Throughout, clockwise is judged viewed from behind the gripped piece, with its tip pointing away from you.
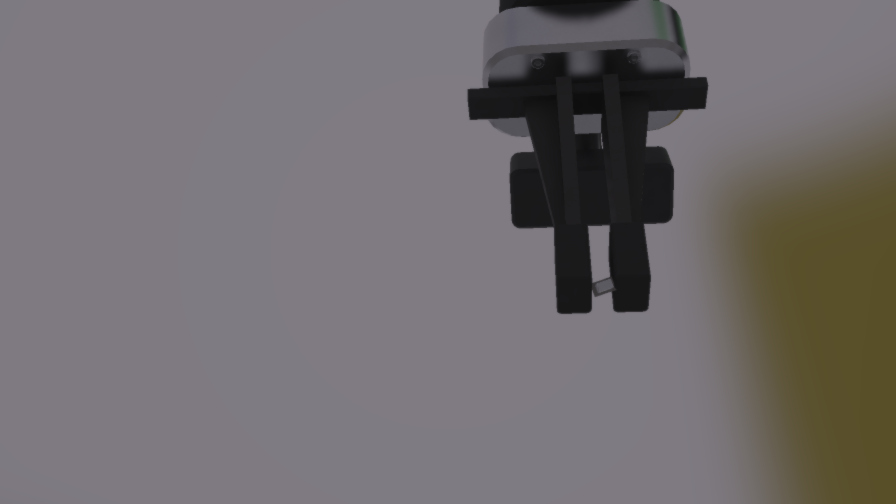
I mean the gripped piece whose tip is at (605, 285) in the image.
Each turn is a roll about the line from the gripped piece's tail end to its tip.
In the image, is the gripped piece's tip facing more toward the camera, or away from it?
toward
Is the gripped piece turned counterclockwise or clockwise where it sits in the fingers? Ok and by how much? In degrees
clockwise, 18°
